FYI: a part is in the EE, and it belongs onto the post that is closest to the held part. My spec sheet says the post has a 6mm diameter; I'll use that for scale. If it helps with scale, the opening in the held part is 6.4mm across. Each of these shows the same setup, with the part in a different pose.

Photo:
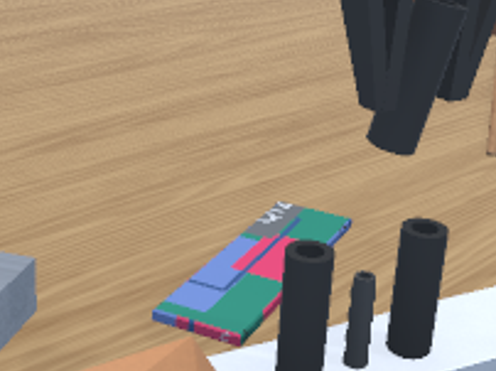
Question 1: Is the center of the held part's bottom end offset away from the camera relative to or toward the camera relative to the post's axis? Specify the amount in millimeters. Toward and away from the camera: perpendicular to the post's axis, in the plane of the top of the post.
0.1 mm toward

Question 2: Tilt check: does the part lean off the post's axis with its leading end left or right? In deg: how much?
12° left

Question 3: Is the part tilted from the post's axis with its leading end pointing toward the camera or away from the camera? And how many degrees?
4° toward
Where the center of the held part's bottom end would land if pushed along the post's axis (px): (374, 277)
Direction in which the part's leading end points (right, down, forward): [-0.28, 0.90, 0.34]

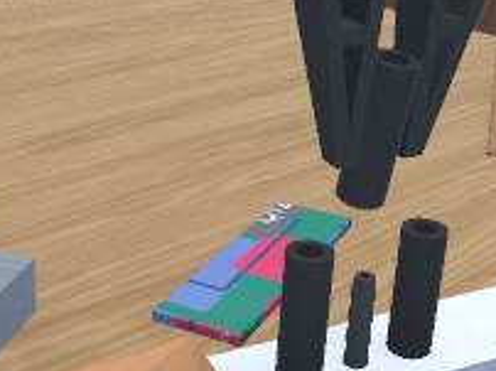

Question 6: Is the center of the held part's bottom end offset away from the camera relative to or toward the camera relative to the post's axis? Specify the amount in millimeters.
3.5 mm toward

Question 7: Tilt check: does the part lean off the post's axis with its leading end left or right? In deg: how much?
7° left

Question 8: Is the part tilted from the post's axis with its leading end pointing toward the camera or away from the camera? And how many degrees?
4° away
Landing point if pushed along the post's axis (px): (350, 281)
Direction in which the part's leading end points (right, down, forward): [-0.17, 0.87, 0.47]

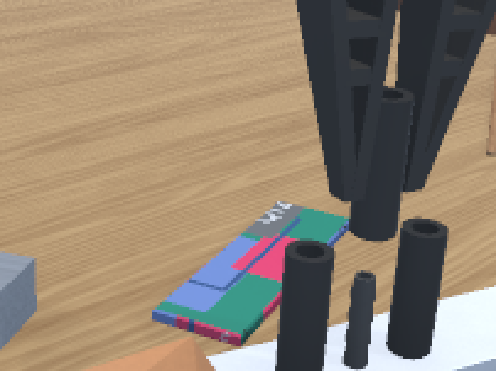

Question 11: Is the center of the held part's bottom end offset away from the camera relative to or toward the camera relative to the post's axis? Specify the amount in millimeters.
1.8 mm away

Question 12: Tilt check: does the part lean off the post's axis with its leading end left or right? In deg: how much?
0°

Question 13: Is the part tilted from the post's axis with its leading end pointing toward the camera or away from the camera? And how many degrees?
1° away
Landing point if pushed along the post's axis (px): (367, 272)
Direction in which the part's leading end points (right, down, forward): [-0.05, 0.92, 0.40]

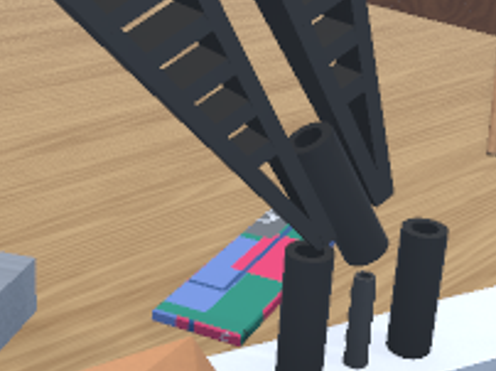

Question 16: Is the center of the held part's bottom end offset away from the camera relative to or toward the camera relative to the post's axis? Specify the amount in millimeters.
1.2 mm toward

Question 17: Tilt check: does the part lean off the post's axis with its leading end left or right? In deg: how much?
27° right

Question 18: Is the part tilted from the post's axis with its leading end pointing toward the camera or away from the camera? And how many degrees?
15° away
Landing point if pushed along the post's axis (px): (363, 278)
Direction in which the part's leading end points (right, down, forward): [0.44, 0.76, 0.49]
